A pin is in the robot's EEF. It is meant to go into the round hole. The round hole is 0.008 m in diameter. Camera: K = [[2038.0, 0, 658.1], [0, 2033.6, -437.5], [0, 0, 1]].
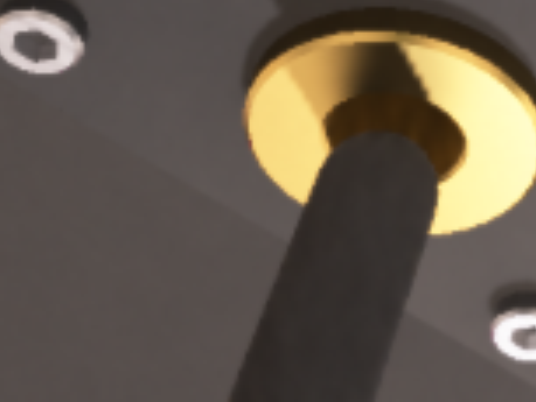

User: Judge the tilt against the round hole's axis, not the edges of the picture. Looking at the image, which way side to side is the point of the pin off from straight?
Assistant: Right
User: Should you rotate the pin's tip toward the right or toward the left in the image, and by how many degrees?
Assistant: Toward the left, 7°
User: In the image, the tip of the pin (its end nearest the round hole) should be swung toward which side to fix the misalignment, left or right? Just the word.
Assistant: left
